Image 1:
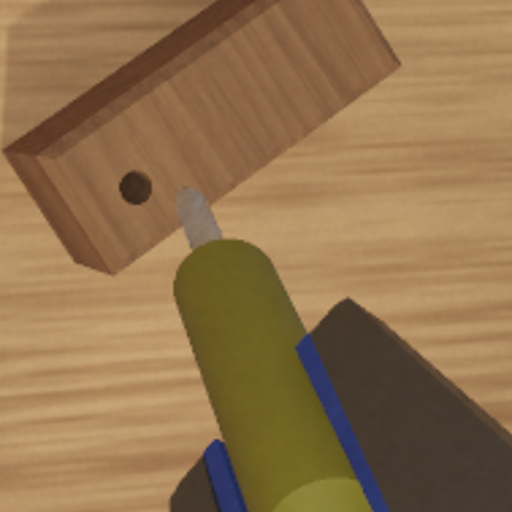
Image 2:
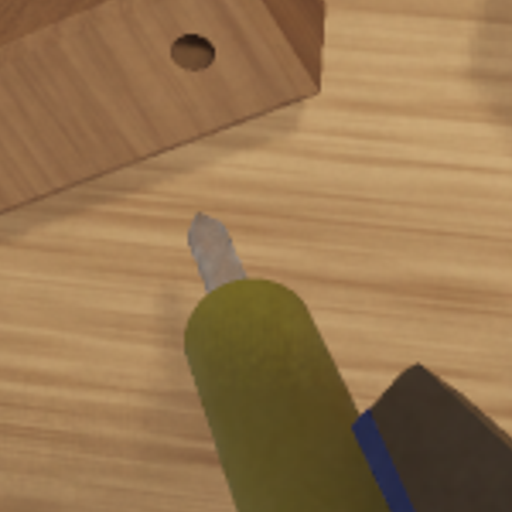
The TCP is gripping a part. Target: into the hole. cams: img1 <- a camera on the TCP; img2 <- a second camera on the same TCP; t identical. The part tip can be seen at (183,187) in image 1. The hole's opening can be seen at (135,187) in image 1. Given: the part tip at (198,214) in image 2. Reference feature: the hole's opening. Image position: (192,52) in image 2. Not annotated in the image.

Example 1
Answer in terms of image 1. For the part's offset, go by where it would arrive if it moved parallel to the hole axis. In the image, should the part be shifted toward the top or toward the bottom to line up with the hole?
Toward the bottom
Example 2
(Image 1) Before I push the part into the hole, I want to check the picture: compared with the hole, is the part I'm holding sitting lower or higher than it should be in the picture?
higher
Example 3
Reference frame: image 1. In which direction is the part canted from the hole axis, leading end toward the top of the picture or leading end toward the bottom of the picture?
up
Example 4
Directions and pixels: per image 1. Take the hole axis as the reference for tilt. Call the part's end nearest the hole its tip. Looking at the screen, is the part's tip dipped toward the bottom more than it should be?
No
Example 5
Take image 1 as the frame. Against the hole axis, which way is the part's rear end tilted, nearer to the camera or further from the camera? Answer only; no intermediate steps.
nearer
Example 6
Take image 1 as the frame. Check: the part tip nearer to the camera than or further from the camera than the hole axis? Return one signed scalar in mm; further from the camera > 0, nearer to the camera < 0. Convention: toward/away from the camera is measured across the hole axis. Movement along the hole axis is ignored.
-3
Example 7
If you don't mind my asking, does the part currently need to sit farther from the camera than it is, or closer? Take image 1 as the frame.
farther
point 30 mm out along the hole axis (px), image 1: (215,201)
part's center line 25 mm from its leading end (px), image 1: (217,267)
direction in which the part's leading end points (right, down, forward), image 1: [-0.01, -0.27, 0.96]
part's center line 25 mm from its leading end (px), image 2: (239,315)
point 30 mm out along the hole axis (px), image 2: (166,218)
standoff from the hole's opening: 27 mm
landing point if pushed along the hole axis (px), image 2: (218,68)
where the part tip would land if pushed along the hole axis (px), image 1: (116,176)
